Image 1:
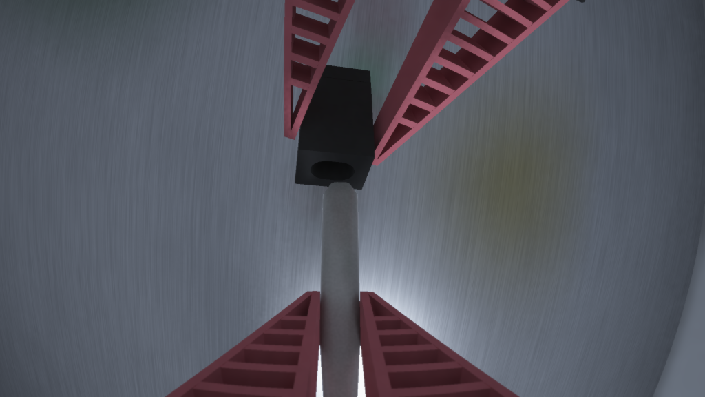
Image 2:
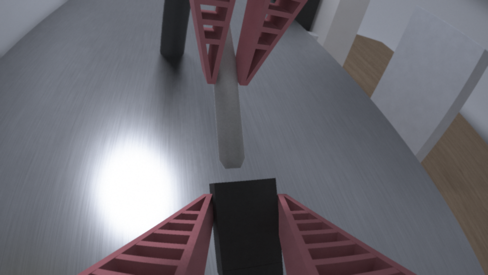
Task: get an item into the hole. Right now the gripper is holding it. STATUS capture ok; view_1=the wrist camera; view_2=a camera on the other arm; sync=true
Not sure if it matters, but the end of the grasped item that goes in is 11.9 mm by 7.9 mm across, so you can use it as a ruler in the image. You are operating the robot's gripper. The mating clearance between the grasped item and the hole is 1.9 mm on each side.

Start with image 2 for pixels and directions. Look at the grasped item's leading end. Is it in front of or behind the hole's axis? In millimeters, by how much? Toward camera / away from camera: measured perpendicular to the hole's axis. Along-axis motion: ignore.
1 mm in front
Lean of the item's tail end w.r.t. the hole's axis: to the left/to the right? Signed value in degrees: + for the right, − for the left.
0
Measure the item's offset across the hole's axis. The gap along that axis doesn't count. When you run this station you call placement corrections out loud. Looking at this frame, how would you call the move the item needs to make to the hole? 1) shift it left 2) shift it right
2
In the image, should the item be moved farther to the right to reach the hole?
Yes
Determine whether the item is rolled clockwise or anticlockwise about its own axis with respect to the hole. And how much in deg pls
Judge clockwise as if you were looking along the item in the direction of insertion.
8° anticlockwise
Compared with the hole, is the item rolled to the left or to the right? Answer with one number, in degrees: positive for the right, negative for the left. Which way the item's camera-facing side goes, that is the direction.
+8
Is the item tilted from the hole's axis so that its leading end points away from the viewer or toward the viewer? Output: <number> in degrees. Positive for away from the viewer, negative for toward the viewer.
0
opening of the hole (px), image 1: x=332, y=171
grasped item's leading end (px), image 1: x=340, y=185
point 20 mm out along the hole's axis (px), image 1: x=331, y=222
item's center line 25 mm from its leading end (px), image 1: x=340, y=253
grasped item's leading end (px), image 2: x=232, y=168
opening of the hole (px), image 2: x=240, y=181
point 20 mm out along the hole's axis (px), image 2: x=236, y=136
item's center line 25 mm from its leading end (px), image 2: x=228, y=113
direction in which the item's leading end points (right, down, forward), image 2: [0.09, 0.98, -0.18]
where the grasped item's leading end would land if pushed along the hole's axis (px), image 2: x=234, y=181
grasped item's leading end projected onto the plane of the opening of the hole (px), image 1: x=340, y=171
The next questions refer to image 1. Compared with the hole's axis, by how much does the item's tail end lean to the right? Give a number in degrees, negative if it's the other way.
0
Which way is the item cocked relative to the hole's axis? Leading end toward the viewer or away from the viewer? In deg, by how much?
0°
